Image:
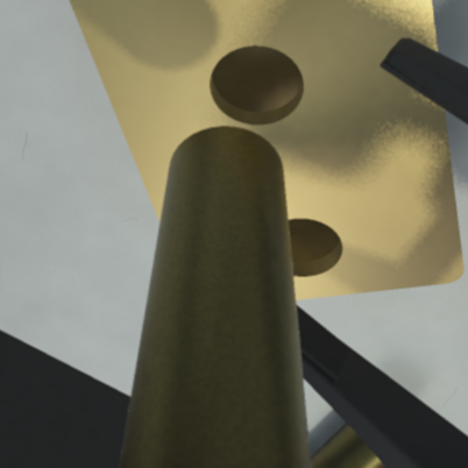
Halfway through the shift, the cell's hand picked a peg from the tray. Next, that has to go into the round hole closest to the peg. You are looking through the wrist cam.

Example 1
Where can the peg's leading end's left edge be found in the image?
(168, 170)
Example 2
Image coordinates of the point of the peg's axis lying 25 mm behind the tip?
(223, 248)
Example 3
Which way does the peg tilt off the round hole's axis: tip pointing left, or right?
Left
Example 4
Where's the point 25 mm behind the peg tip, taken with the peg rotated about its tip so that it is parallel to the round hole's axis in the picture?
(217, 252)
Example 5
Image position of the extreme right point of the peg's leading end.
(283, 178)
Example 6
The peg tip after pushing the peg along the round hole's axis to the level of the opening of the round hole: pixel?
(236, 76)
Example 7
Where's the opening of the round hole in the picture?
(256, 86)
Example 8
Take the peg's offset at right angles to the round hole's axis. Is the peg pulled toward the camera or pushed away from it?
pulled
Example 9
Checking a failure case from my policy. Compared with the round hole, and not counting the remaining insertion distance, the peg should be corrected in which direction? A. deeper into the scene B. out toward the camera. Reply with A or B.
A
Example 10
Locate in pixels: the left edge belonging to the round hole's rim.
(209, 83)
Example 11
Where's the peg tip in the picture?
(226, 174)
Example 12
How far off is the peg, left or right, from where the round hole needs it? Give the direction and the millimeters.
6.3 mm left
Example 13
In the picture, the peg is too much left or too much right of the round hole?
Too much left
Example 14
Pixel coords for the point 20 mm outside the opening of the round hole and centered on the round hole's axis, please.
(254, 125)
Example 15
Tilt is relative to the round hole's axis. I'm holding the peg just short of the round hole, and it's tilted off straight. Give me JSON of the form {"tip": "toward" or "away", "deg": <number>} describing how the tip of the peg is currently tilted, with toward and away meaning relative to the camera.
{"tip": "away", "deg": 3}
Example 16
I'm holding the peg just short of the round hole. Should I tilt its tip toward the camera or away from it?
Toward the camera.
